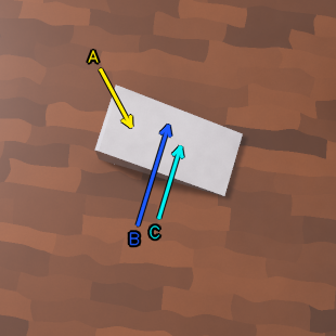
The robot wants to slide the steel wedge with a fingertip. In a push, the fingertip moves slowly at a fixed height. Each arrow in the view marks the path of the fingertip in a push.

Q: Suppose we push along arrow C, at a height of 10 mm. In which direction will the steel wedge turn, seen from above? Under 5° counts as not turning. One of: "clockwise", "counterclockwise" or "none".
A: counterclockwise
